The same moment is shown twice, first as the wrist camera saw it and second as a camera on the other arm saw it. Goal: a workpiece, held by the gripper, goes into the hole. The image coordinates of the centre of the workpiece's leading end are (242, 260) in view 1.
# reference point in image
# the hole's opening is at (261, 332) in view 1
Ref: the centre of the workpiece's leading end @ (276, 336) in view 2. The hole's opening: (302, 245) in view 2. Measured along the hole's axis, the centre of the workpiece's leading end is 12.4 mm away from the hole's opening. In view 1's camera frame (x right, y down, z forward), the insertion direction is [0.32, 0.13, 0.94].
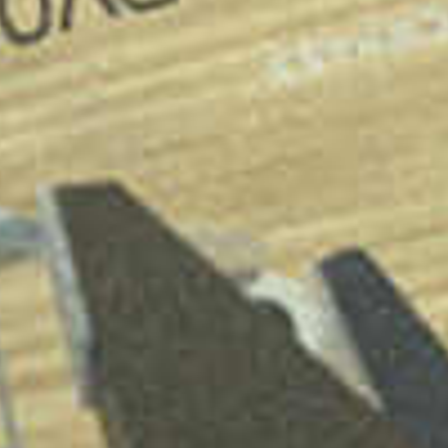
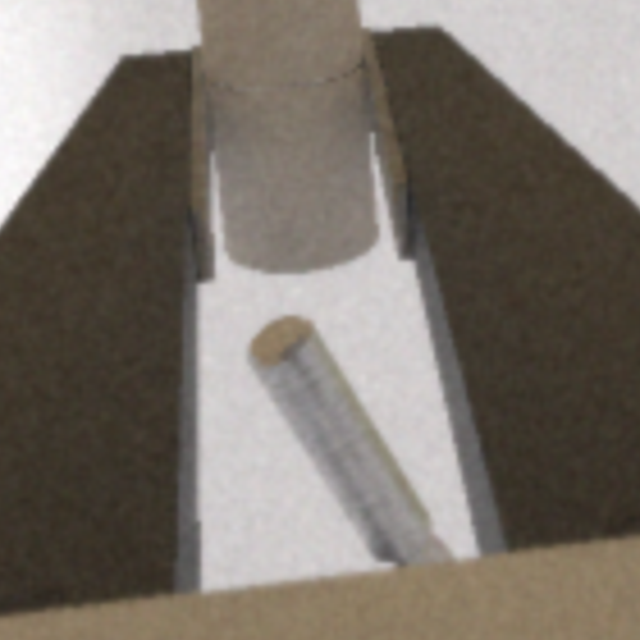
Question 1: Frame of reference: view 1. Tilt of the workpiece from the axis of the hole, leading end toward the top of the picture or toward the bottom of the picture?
up
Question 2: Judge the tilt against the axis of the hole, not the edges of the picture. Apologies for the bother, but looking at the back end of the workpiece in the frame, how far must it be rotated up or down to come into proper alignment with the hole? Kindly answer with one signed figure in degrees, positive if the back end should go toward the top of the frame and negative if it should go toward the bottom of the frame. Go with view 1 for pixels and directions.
+2°
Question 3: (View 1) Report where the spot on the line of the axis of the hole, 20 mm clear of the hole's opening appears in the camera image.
(227, 325)
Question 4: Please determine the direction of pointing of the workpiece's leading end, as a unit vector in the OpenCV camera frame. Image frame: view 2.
[-0.43, -0.81, -0.40]
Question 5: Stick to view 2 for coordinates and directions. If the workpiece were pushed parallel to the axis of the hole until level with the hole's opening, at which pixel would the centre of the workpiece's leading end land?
(264, 222)
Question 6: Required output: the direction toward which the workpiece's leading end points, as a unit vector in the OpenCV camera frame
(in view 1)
[0.67, 0.07, 0.73]
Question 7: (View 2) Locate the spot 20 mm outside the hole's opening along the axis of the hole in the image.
(321, 433)
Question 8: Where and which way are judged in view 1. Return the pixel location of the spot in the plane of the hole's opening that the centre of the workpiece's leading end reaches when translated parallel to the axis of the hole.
(262, 268)
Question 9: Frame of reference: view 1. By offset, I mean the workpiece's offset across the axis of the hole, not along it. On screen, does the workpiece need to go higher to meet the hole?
No
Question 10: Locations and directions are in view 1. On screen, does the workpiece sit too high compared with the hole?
Yes
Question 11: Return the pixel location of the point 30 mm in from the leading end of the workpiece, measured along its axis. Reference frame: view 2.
(403, 538)
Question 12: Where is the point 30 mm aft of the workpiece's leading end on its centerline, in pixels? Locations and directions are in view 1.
(75, 249)
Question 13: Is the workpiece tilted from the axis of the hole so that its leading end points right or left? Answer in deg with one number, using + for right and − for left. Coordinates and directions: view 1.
24
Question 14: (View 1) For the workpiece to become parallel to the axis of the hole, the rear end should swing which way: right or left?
right
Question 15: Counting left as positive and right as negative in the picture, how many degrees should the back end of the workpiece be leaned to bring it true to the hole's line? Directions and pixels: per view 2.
22°
